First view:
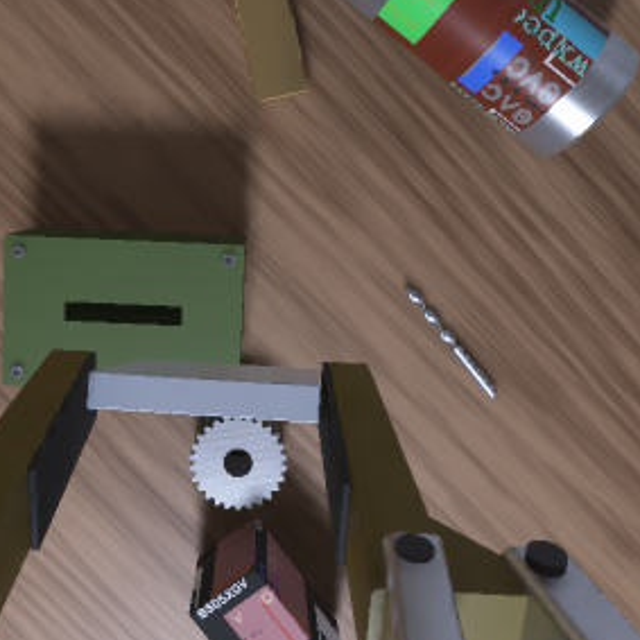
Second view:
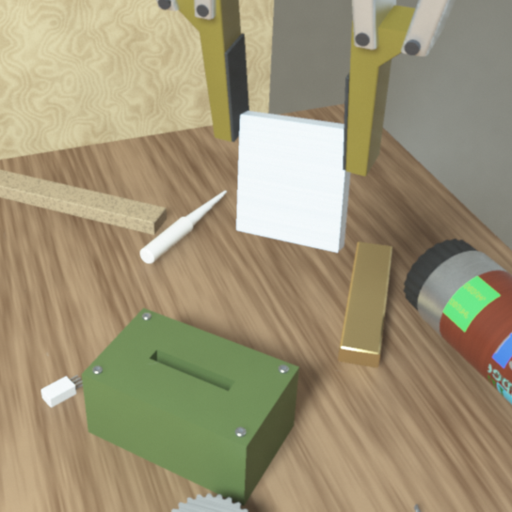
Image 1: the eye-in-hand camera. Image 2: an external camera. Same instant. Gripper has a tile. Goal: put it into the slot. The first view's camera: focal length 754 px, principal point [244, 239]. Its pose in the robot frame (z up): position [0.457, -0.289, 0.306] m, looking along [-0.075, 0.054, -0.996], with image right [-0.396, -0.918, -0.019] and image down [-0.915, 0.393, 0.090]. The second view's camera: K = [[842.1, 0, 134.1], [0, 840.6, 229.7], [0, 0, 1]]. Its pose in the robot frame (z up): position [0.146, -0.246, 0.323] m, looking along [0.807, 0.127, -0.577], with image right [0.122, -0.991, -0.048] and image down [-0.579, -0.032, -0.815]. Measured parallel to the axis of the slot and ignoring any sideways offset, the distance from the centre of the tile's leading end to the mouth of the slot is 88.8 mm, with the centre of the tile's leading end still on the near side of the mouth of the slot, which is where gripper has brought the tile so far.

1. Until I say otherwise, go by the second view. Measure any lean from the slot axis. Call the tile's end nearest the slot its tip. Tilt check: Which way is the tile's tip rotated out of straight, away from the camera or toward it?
The tip is rotated 12.4° toward the camera.
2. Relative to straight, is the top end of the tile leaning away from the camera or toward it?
It leans 12.4 degrees away from the camera.
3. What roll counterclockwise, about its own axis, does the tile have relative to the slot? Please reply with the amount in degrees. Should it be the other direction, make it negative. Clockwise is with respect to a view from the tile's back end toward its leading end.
0.0
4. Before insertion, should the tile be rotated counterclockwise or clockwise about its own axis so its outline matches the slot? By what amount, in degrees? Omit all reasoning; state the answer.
0.0°
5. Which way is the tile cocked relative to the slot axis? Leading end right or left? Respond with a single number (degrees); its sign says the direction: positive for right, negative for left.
-0.2
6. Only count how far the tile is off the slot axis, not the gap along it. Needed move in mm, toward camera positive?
-15.6 mm
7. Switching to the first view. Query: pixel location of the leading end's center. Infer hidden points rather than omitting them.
[232, 377]
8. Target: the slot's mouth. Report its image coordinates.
[123, 313]
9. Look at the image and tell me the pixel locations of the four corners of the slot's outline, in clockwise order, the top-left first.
[64, 301], [182, 306], [181, 326], [64, 320]
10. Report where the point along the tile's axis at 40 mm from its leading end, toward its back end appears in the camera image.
[207, 393]
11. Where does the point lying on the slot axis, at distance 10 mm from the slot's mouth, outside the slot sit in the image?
[117, 319]
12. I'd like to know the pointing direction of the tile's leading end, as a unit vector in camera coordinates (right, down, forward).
[0.10, 0.11, 0.99]
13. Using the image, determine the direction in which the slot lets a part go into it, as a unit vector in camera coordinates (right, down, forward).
[0.02, -0.09, 1.00]
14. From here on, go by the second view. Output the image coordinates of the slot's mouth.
[191, 369]
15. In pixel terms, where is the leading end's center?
[288, 238]
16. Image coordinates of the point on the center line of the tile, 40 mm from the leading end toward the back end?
[294, 139]
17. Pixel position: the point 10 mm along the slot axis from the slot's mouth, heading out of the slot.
[191, 354]
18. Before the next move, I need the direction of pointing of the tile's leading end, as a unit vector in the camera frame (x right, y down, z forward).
[0.02, 0.92, 0.39]
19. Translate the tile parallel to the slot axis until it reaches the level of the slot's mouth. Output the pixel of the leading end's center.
[277, 398]
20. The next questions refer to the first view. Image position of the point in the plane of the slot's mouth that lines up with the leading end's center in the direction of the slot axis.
[241, 309]
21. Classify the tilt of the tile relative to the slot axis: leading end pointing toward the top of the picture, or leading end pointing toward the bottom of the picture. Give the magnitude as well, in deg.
down, 11.5°
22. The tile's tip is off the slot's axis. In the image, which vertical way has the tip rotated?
Down
